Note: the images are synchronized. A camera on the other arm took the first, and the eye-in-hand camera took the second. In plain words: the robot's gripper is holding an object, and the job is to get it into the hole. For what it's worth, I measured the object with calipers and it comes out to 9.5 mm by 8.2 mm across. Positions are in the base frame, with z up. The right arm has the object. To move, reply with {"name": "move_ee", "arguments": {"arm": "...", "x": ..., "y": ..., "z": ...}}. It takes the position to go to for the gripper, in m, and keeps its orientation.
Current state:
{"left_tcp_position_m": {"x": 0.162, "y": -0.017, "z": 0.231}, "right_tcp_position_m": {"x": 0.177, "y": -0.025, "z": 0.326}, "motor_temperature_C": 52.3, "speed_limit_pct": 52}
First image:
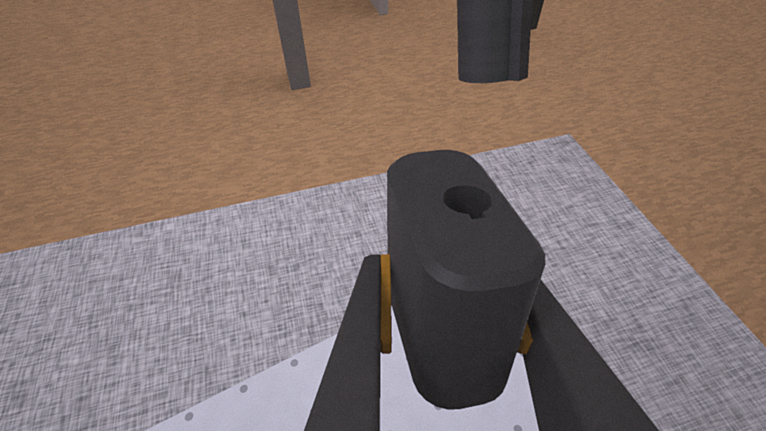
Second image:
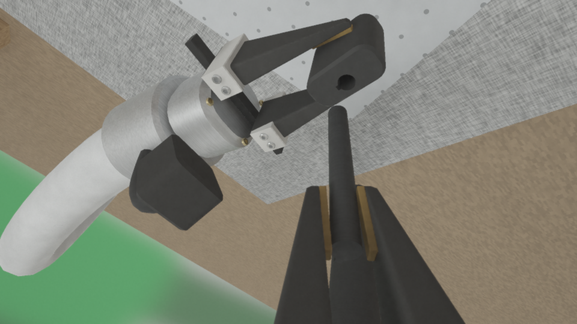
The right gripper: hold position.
{"name": "move_ee", "arguments": {"arm": "right", "x": 0.177, "y": -0.025, "z": 0.326}}
